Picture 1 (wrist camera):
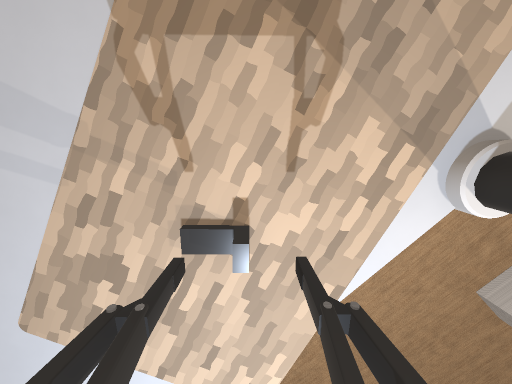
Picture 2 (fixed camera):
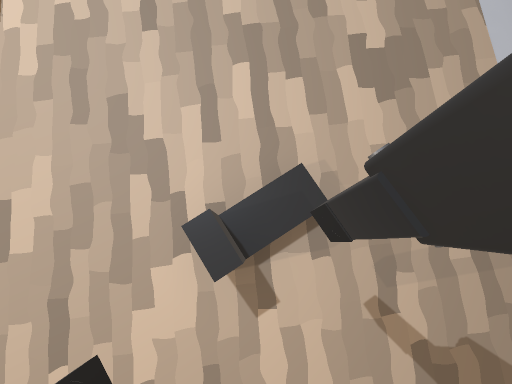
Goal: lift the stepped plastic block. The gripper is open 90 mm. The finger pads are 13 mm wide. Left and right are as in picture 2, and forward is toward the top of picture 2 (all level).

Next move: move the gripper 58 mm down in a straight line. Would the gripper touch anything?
No
